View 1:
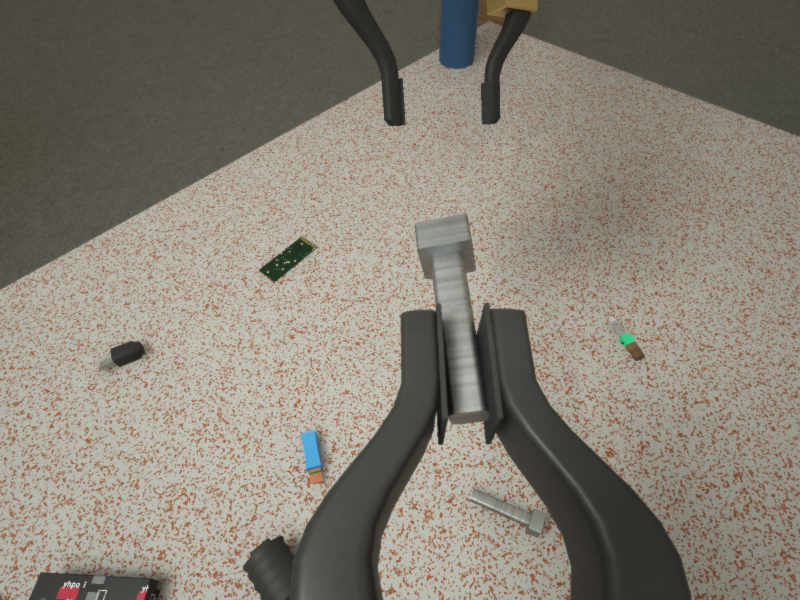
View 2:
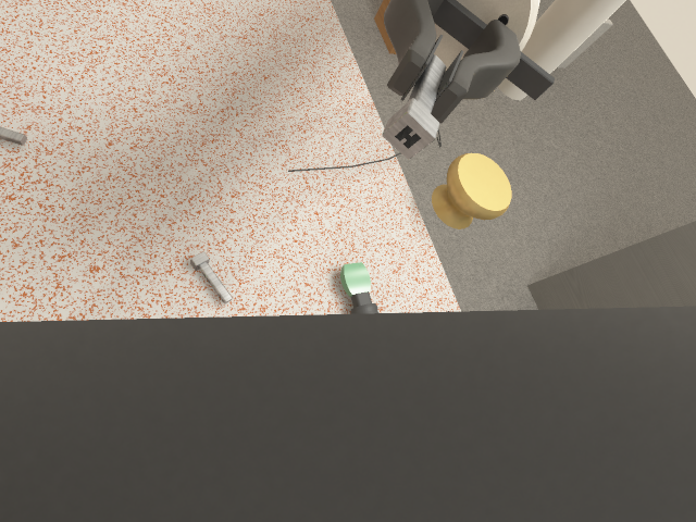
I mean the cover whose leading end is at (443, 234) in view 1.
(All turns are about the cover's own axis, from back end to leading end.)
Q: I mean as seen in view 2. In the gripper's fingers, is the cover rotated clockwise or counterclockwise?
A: Clockwise
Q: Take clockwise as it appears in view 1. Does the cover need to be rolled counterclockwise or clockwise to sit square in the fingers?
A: Clockwise
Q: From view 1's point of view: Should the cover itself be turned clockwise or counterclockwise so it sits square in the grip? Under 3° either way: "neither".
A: Clockwise
